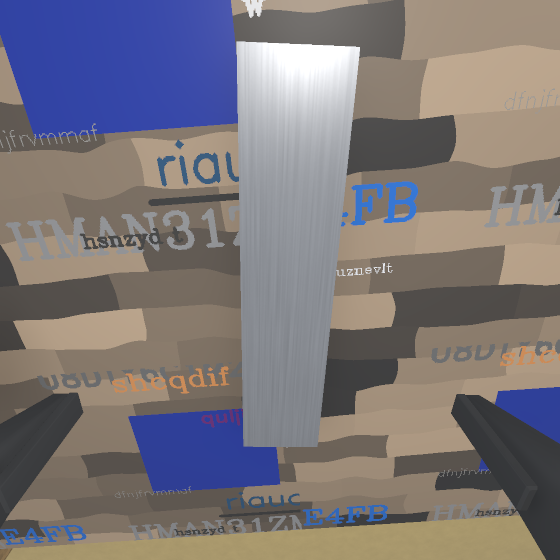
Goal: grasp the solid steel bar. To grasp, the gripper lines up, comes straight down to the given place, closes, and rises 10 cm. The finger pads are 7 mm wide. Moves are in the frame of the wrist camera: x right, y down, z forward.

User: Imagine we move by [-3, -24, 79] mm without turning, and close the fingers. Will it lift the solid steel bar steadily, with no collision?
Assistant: Yes.

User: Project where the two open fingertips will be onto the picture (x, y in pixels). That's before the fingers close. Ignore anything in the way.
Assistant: [173, 296] and [364, 299]

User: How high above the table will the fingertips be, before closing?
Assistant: 2 mm

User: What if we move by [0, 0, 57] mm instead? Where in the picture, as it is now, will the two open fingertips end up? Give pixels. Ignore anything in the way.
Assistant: [162, 352] and [383, 353]

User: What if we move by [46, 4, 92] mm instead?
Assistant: [268, 345] and [445, 346]
